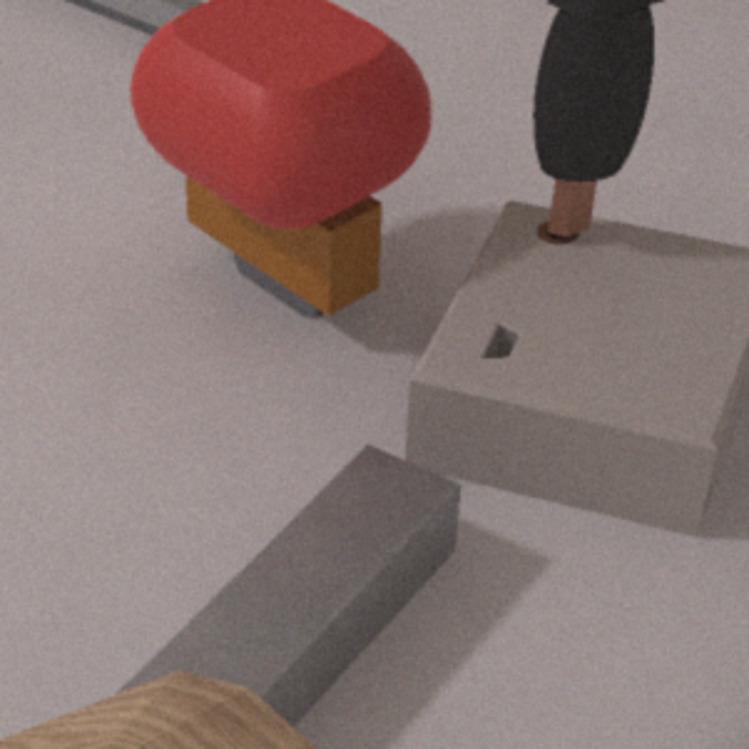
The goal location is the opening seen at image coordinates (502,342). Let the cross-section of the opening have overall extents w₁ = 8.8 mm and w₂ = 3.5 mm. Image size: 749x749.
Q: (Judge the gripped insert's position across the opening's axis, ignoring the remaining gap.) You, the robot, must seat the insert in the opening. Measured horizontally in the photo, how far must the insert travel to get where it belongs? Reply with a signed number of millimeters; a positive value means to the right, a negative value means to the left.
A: -8 mm
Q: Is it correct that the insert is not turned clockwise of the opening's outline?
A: No
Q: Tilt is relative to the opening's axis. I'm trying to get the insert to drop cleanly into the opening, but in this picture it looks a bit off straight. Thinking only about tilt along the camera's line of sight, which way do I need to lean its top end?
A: Toward the camera
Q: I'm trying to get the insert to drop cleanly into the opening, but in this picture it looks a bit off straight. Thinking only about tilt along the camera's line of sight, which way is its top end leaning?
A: Away from the camera
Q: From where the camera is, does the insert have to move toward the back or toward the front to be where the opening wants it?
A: front
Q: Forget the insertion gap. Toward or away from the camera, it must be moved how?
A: Toward the camera
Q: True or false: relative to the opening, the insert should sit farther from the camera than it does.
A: False
